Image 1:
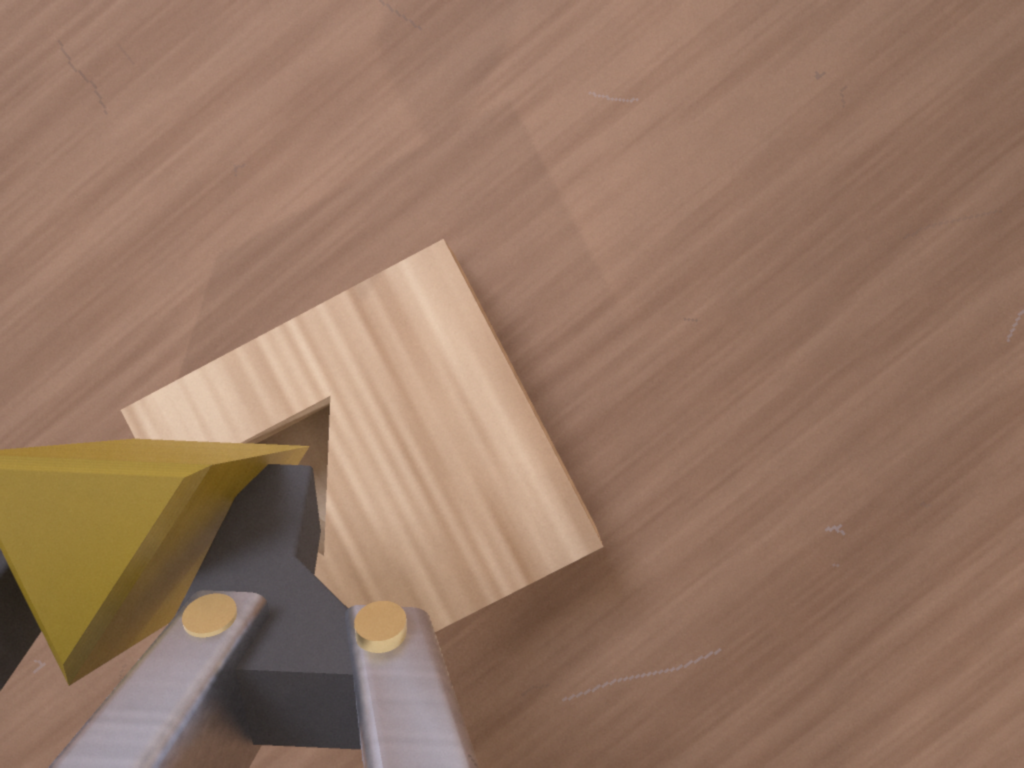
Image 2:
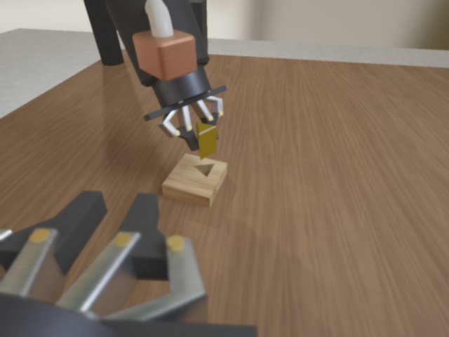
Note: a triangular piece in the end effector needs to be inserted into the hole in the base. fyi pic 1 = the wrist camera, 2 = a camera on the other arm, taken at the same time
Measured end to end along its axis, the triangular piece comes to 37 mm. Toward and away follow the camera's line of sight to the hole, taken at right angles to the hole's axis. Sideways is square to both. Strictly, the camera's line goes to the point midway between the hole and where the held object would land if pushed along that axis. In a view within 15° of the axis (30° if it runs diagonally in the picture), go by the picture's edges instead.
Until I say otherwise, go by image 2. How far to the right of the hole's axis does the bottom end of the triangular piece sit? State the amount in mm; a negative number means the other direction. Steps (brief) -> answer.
Tip at (204, 153), hole at (205, 168)
Gap along the axis ≈ 23.3 mm
Pushed straight in, it lands at (205, 168)
Its miss has a component of 0.5 px to the right
Scale that way ≈ 0.82 px/mm
Offset = 0.5 / 0.82 = 0.6 mm
Answer: +0.6
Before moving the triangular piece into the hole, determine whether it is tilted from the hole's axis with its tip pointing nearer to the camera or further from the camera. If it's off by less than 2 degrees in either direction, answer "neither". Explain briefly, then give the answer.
If it were straight, the triangular piece would be seen about 53° from end-on
It's seen about 49° from end-on
Its rear end leans 53 - 49 = 4° nearer to the camera, so its tip points further from the camera
Answer: further
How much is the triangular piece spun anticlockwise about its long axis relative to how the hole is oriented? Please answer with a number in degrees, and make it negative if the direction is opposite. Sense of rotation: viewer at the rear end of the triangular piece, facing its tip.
-30
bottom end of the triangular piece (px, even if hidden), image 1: (222, 492)
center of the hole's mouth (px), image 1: (281, 473)
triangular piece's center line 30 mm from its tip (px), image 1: (110, 524)
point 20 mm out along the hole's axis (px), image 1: (234, 492)
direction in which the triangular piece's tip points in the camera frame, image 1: [0.00, 0.03, 1.00]
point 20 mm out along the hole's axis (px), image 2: (204, 155)
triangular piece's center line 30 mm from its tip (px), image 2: (204, 132)
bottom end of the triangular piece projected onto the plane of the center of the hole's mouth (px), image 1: (279, 470)
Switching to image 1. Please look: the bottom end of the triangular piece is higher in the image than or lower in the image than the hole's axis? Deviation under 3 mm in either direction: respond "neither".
neither
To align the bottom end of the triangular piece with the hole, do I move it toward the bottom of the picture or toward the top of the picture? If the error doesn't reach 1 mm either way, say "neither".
neither
